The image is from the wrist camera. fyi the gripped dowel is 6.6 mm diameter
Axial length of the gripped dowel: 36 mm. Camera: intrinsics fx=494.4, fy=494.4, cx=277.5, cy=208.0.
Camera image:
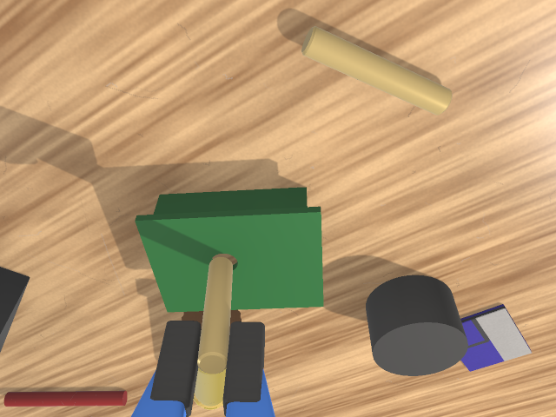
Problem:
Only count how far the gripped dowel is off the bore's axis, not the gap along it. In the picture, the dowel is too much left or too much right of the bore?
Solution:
Too much left
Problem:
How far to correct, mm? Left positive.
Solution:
-1 mm
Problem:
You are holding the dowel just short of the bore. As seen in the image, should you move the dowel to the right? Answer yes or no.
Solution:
Yes
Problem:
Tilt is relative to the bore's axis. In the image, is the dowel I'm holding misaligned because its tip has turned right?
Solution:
No
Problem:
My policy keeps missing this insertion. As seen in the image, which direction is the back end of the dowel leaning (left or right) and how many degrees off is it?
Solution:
Right, 2 degrees
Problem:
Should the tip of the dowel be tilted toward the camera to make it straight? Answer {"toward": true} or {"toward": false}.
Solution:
{"toward": true}
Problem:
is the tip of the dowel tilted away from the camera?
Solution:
yes
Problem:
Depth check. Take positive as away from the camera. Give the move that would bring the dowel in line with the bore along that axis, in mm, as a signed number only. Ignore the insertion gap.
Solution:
+1
